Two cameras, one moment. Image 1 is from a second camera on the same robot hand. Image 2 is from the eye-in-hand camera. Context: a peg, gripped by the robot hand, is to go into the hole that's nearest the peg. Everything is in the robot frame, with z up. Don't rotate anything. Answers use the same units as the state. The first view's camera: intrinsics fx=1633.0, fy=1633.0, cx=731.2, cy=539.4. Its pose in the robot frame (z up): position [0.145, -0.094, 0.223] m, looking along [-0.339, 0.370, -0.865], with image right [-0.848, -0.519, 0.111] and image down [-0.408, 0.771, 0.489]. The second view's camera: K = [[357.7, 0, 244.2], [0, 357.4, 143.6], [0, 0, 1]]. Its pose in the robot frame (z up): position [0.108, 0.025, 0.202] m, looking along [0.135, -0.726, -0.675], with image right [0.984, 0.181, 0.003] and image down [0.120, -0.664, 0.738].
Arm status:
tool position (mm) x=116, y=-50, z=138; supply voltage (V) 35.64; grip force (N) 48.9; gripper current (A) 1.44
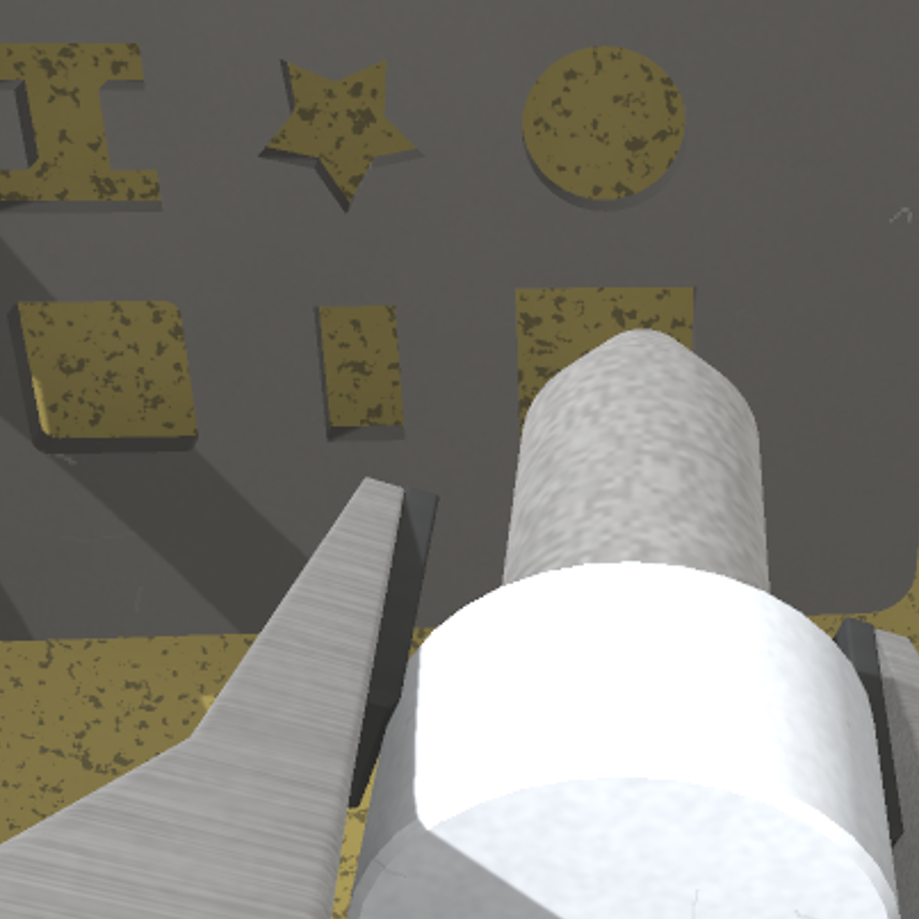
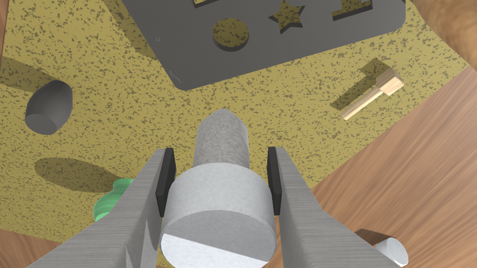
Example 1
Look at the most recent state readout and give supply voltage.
35.64 V
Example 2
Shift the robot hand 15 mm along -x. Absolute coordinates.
x=101, y=-50, z=138
